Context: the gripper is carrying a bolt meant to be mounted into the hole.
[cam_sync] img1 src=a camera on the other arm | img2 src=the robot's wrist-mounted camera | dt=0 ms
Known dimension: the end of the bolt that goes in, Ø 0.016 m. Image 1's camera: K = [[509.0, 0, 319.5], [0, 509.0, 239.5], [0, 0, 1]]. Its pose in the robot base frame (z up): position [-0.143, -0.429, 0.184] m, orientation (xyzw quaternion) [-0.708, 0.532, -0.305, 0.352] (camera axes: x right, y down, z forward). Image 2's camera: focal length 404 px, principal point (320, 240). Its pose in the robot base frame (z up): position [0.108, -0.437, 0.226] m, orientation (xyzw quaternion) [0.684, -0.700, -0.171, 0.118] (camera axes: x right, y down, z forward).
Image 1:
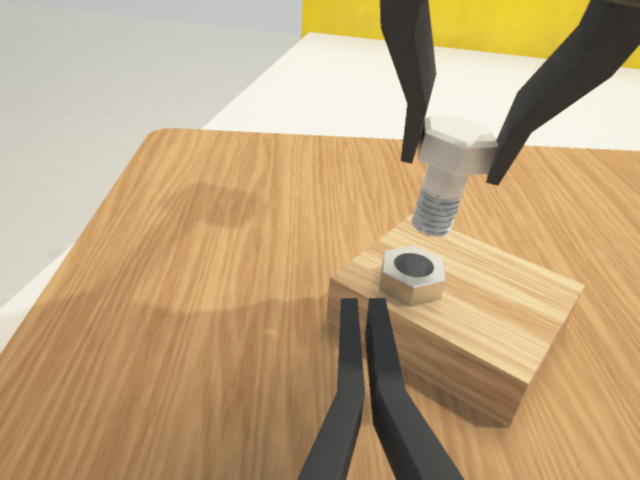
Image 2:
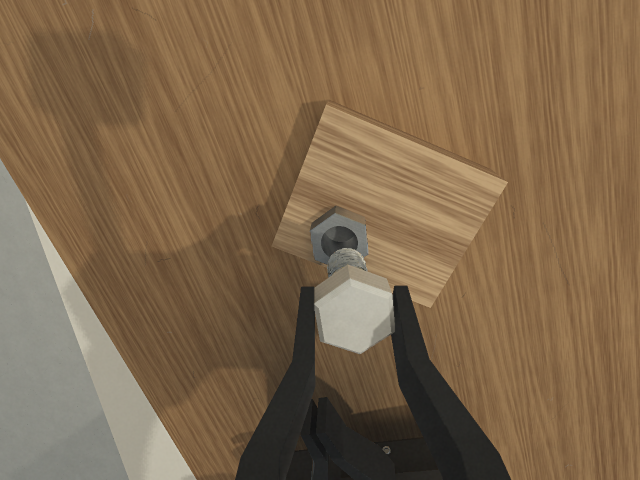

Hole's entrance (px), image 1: (413, 264)
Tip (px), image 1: (430, 226)
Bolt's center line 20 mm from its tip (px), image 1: (444, 181)
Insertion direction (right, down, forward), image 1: [-0.06, 0.82, 0.57]
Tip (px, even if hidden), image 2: (346, 264)
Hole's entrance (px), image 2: (339, 243)
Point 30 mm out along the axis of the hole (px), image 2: (337, 274)
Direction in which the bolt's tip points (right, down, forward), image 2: [-0.01, -0.37, 0.93]
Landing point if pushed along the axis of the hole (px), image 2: (346, 244)
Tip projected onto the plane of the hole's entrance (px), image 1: (421, 267)

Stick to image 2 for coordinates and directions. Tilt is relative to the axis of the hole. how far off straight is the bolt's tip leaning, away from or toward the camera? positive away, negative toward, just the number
+1.9°

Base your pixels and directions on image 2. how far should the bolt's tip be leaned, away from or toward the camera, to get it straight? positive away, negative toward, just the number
-1.9°

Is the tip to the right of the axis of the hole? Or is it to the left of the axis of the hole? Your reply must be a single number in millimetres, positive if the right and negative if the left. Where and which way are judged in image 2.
3.4

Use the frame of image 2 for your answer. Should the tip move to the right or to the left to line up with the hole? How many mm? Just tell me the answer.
3.4 mm left

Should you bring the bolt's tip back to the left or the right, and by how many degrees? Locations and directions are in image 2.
The right, 4.6°

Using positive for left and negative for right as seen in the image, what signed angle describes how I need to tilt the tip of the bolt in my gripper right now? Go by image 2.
-4.6°
